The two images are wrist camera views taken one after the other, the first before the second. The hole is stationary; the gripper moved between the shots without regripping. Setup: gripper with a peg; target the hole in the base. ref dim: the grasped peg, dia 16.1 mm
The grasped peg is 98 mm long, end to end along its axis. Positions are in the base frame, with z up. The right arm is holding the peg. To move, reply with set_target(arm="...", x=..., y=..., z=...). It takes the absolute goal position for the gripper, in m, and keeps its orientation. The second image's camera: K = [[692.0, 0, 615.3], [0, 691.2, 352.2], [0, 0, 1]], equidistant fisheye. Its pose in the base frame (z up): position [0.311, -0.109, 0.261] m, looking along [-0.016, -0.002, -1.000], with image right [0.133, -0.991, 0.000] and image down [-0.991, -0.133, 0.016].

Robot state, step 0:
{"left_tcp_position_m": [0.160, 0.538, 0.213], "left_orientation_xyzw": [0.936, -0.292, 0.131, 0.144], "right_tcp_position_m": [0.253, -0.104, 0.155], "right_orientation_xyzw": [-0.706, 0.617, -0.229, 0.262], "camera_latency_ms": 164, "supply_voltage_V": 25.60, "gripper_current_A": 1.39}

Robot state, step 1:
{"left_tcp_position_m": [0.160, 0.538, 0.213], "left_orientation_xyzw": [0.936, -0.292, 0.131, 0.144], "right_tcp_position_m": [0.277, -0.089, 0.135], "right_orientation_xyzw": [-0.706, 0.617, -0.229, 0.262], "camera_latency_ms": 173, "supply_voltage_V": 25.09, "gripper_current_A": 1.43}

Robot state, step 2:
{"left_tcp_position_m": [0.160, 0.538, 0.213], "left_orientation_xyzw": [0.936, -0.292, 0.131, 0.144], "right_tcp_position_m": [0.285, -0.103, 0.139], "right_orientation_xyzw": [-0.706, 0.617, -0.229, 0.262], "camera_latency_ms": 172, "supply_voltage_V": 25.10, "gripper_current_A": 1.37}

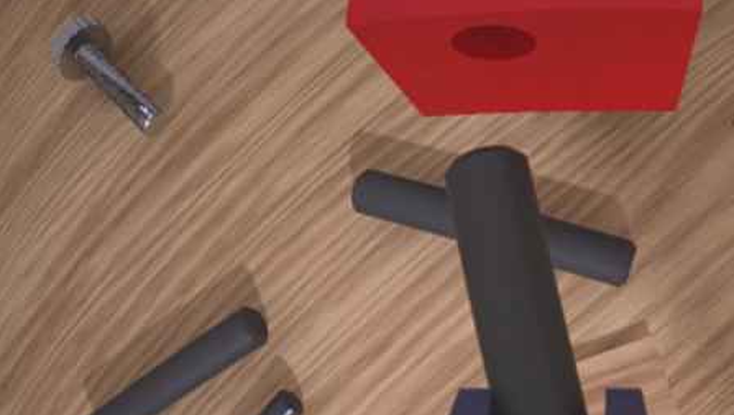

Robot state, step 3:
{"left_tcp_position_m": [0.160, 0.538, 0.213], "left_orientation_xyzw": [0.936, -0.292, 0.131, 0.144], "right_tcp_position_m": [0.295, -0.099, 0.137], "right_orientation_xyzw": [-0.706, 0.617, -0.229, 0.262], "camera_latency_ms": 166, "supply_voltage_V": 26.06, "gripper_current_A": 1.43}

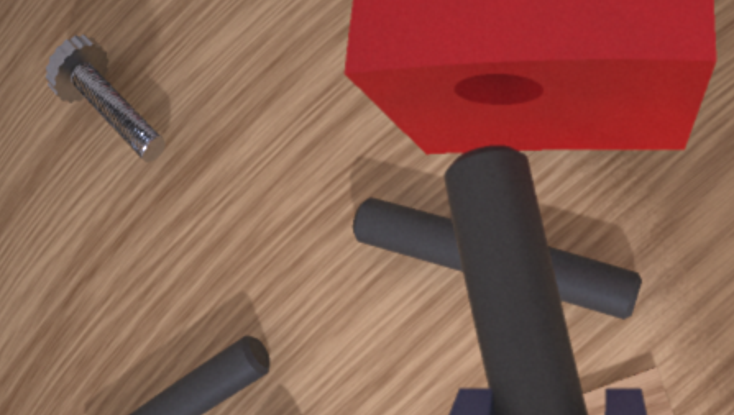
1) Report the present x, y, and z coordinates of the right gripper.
[0.295, -0.099, 0.137]

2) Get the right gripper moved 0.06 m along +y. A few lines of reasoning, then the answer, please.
Now at [0.295, -0.099, 0.137]
Move by [0.000, 0.060, 0.000]
x: 0.295 + 0.000 = 0.295
y: -0.099 + 0.060 = -0.039
z: 0.137 + 0.000 = 0.137
Answer: set_target(arm="right", x=0.295, y=-0.039, z=0.137)
